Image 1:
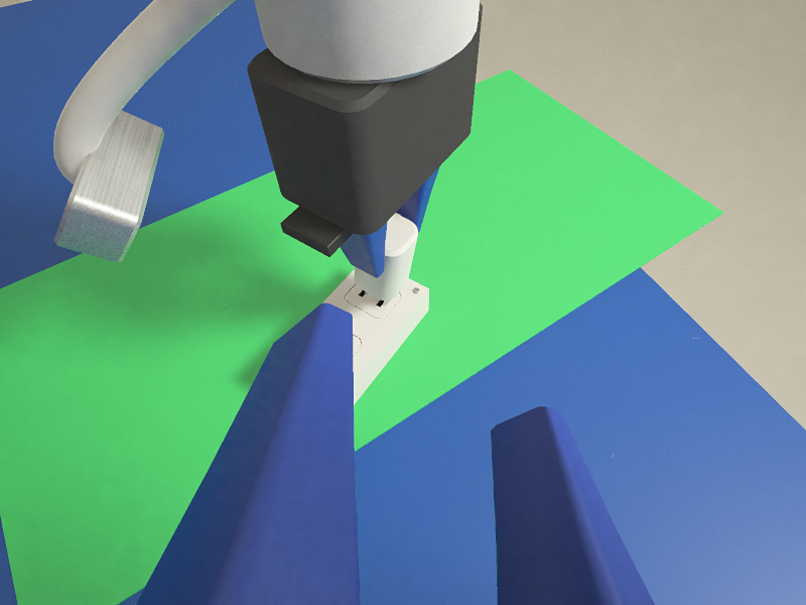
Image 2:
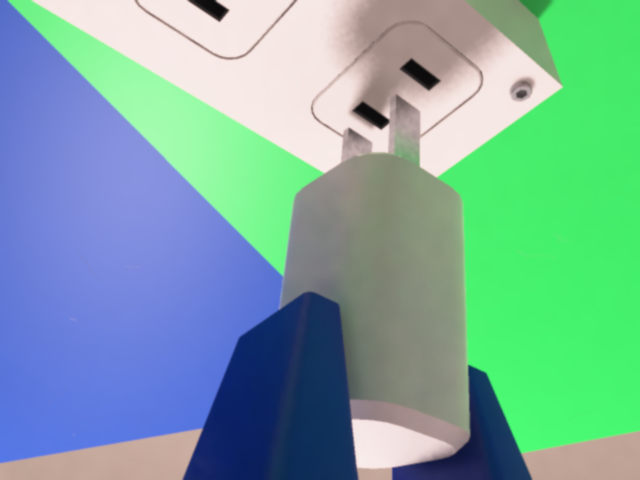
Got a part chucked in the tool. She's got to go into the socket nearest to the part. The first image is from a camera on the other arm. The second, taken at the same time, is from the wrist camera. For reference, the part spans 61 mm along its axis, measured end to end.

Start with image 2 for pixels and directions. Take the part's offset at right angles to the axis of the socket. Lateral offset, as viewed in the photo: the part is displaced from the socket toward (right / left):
Left
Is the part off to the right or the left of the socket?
It's off to the left.
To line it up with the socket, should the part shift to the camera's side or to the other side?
the camera's side
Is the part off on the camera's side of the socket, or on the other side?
the other side
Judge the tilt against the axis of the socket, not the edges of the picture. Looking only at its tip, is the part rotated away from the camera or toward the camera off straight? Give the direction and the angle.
Toward the camera, 6.4°
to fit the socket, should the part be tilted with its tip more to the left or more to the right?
left
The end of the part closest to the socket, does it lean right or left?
It leans right.
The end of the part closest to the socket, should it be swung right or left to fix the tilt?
It should be swung left.
